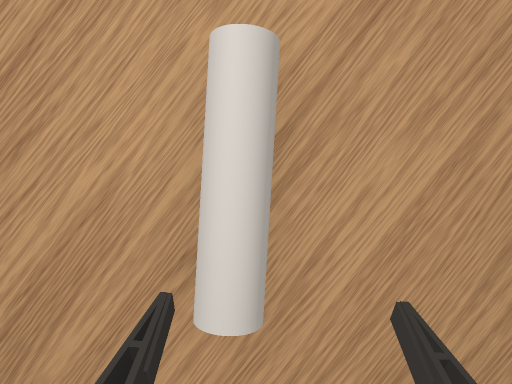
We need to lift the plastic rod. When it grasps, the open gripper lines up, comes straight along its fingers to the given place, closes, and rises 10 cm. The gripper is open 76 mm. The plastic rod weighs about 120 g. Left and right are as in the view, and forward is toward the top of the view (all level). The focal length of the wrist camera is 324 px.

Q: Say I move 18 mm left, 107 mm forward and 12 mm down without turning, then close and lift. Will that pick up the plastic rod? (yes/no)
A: no

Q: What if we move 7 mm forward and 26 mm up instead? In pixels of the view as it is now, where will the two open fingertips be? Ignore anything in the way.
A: (148, 309) and (433, 320)

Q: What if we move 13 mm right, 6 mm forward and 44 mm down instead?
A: (225, 257) and (382, 263)

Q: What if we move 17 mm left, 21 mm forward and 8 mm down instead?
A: (133, 238) and (338, 246)

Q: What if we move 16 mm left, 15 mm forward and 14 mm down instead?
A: (142, 251) and (336, 258)
